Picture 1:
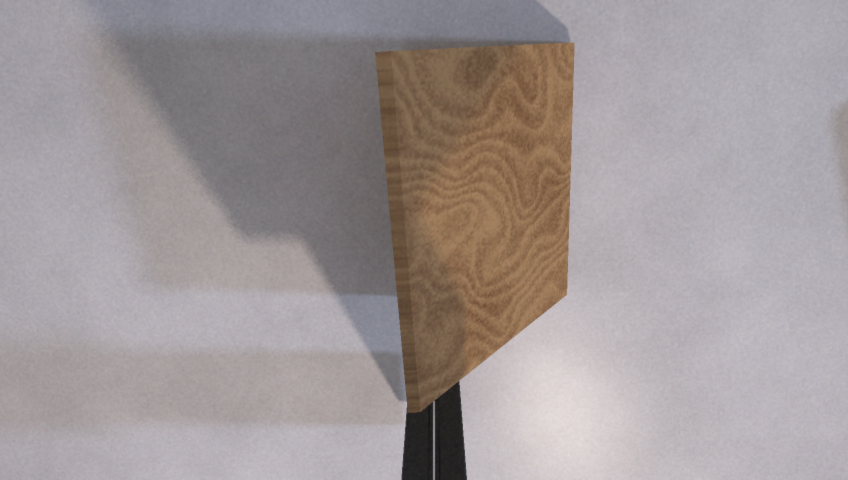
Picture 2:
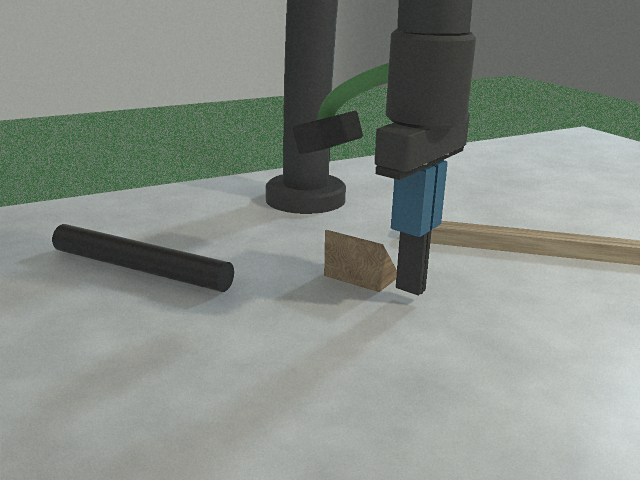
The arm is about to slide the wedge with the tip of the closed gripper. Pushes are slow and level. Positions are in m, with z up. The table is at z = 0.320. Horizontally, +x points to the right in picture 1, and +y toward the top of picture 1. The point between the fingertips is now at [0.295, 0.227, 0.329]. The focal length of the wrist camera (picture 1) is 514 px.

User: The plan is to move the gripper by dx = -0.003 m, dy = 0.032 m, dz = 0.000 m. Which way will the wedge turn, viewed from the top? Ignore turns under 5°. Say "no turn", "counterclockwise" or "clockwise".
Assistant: clockwise
